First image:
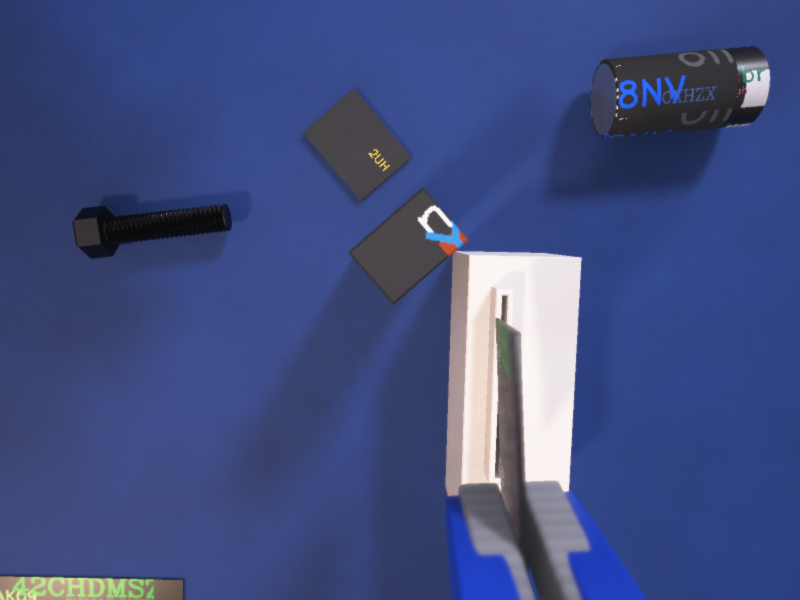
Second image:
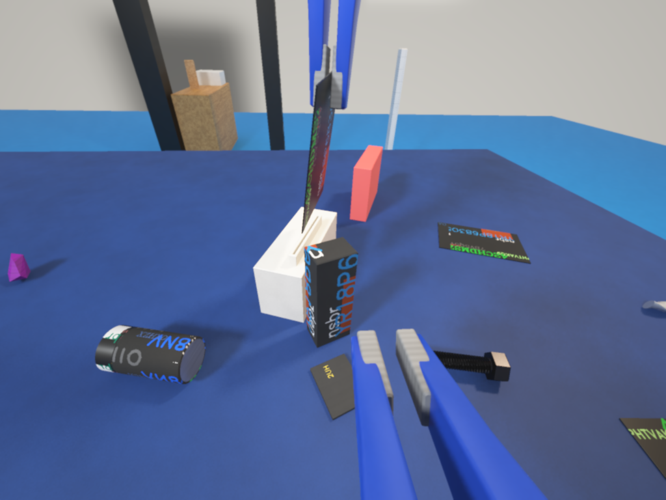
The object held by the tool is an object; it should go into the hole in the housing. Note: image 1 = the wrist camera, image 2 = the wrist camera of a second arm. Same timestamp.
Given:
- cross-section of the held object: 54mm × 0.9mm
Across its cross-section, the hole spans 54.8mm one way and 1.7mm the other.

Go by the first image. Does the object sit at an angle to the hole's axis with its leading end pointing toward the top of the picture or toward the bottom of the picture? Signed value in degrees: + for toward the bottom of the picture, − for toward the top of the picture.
+7

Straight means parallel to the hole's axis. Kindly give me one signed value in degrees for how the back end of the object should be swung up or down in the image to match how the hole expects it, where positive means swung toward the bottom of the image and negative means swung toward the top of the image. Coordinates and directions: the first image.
+7°

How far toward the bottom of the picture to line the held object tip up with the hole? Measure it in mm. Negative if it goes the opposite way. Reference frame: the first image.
-4.0

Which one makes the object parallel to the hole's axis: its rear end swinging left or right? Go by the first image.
Right

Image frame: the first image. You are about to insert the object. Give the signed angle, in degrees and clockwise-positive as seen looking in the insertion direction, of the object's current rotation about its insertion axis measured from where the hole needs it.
-3°

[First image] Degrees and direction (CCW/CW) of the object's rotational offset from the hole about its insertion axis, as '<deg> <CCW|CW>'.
3 CCW
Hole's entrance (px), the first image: (501, 388)
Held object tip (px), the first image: (500, 420)
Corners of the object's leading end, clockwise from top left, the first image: (495, 323), (499, 323), (505, 517), (501, 517)
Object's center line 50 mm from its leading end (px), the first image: (509, 471)
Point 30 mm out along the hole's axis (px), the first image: (525, 420)
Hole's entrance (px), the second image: (307, 232)
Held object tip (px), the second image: (313, 210)
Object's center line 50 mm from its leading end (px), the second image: (321, 142)
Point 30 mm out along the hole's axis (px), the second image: (306, 195)
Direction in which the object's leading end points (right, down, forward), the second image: [-0.16, 0.71, 0.69]
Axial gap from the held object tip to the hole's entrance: 17.1 mm
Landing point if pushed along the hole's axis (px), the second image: (313, 230)
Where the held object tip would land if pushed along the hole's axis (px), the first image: (489, 402)
